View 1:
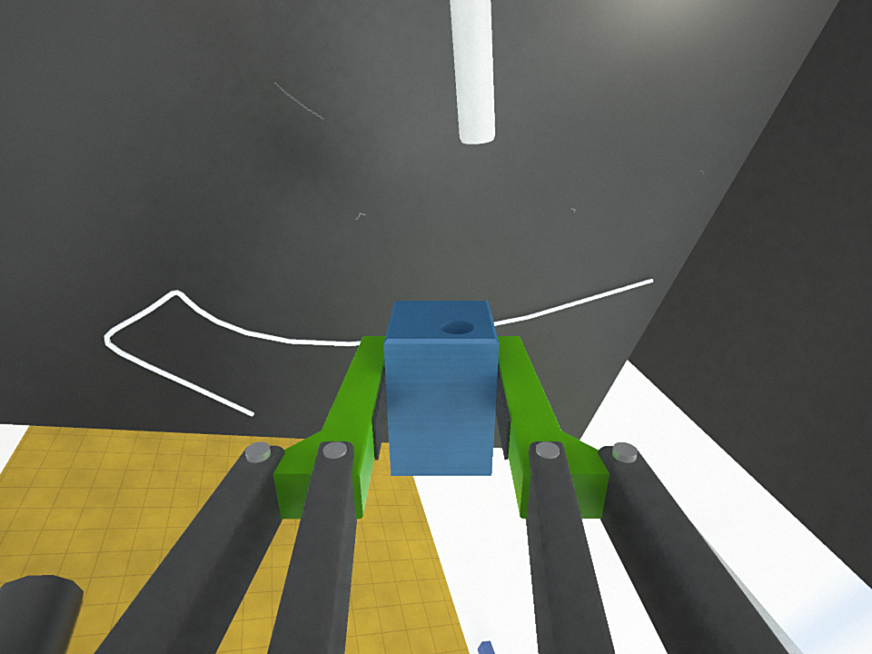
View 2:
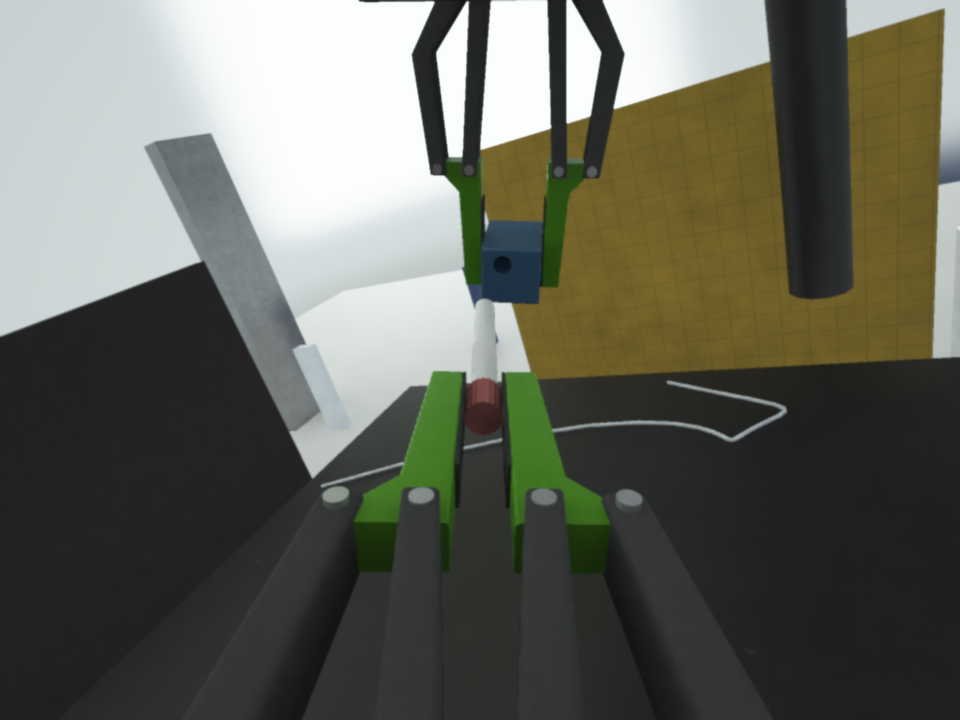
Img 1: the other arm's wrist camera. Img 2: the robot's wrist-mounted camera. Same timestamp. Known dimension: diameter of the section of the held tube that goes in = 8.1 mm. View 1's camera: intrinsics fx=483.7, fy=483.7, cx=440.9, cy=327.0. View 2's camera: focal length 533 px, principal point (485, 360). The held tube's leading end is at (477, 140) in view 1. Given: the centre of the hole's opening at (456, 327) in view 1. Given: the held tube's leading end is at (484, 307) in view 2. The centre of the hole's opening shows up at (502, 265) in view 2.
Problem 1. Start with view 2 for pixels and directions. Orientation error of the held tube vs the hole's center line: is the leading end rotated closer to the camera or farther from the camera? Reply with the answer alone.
Farther

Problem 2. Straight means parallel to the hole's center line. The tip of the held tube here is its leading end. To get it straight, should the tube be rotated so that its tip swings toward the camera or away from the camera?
Toward the camera

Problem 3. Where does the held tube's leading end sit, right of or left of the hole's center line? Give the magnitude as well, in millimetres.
4.1 mm left

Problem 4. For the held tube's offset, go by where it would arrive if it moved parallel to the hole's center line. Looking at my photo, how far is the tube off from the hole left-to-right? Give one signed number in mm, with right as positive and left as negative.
-4.1 mm
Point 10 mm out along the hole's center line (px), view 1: (457, 292)
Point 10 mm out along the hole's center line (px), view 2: (500, 273)
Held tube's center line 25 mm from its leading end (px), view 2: (484, 328)
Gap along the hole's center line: 47.1 mm
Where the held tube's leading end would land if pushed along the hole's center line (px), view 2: (494, 264)
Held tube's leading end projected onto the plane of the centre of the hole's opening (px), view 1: (472, 327)
